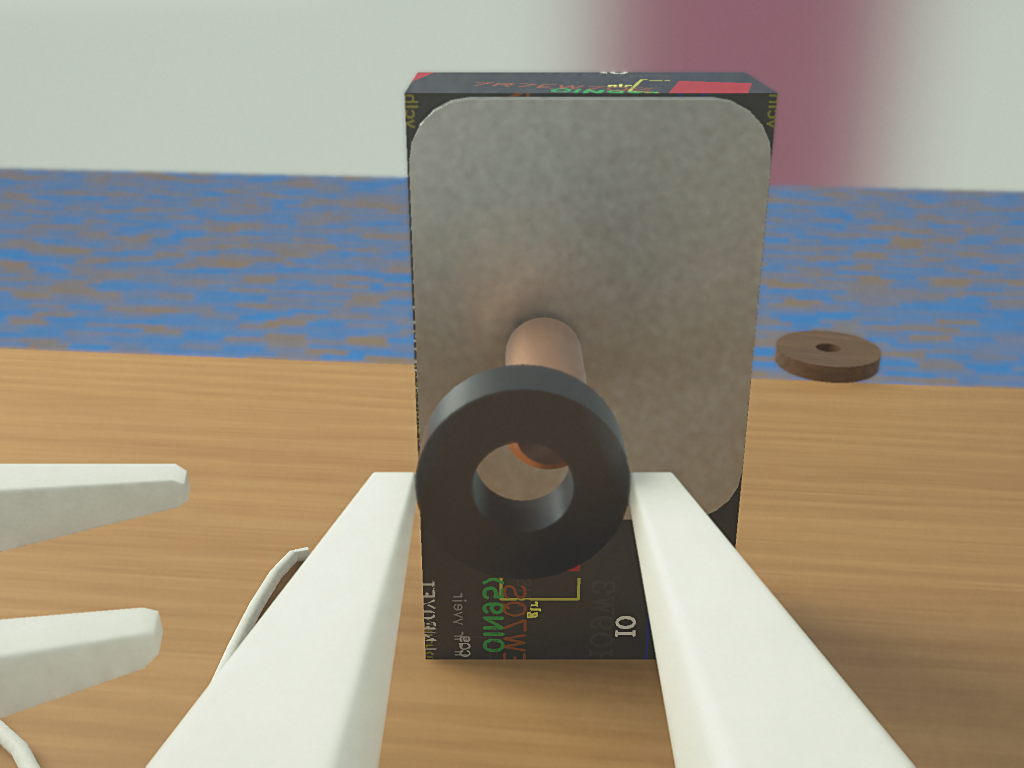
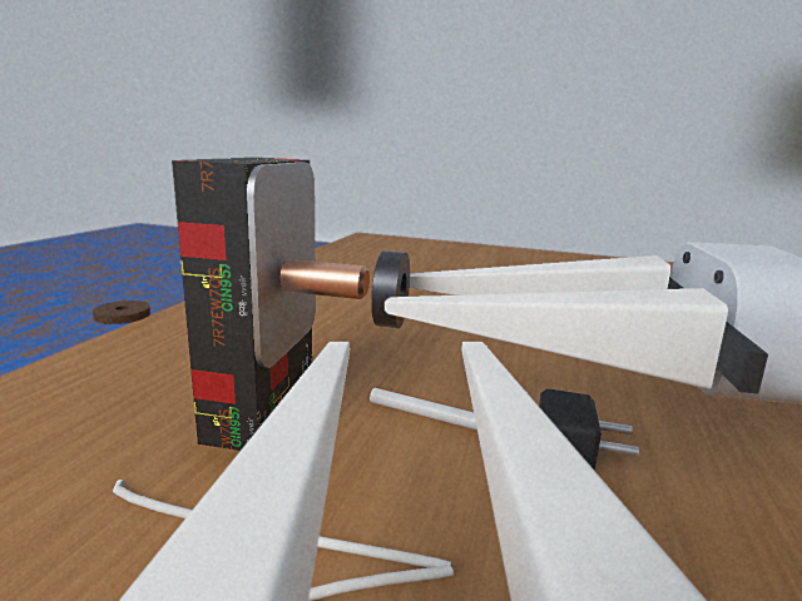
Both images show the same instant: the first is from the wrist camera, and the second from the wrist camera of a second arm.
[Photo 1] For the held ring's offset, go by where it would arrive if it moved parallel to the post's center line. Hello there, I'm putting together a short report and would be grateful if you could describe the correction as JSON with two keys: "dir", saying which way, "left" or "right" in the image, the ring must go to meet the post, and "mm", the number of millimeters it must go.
{"dir": "right", "mm": 4.8}
